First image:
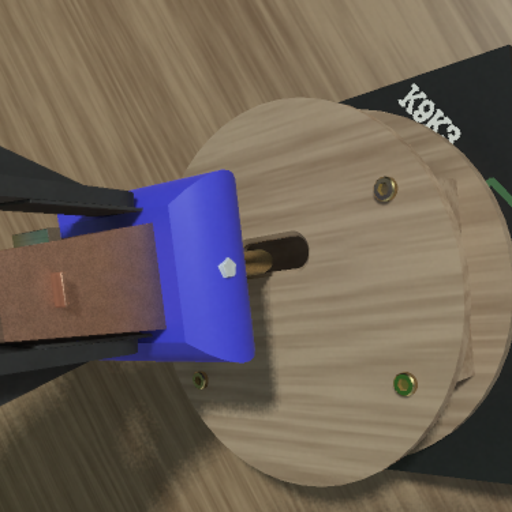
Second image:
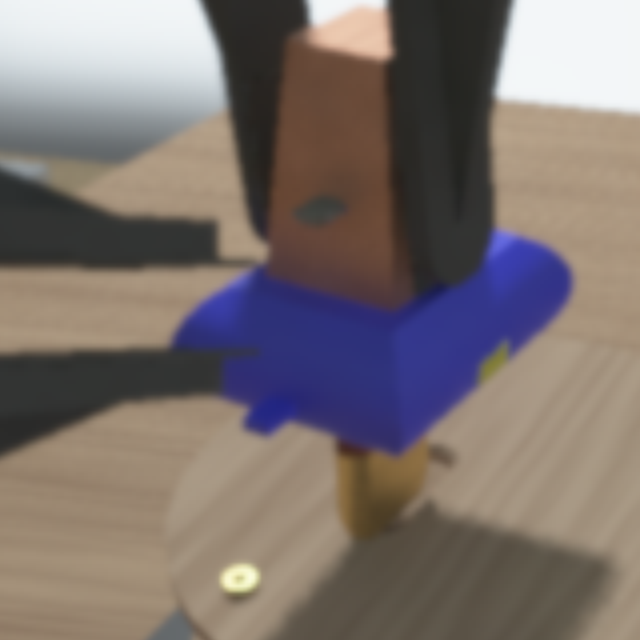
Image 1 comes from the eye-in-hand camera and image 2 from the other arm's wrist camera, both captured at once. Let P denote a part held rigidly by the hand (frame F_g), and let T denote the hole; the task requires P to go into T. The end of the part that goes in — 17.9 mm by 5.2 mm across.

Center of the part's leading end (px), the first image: x=246, y=262
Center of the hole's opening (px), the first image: x=269, y=255
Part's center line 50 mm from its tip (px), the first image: x=59, y=288
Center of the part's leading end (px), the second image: x=384, y=511
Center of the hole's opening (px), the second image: x=404, y=487
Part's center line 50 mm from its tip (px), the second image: x=375, y=160
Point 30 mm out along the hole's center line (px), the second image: x=382, y=297
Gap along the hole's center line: 0.7 mm
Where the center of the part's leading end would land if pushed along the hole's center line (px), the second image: x=385, y=515
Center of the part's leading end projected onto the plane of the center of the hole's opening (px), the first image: x=248, y=262
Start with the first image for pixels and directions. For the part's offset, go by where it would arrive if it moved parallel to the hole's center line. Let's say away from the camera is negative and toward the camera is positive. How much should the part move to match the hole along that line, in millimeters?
+6.5 mm
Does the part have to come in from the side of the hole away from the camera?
Yes
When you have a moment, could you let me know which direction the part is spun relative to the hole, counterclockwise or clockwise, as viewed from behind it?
Clockwise
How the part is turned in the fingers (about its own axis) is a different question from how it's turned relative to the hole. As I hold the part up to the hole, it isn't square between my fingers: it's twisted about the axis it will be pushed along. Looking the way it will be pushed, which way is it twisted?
Counterclockwise
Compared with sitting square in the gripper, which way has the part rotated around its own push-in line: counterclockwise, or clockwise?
It has rotated counterclockwise, by 4 degrees.
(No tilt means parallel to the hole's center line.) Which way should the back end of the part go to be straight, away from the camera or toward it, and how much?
Away from the camera, 5 degrees.
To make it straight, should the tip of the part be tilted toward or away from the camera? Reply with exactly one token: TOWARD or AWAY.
TOWARD
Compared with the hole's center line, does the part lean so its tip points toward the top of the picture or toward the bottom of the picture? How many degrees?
Up, 2°
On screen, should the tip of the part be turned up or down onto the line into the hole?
down
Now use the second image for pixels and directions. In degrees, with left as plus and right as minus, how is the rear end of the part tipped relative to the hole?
-5°
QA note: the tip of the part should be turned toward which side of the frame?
Right
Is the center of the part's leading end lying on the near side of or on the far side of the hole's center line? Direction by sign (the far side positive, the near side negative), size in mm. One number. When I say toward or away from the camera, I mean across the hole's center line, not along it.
-5.8
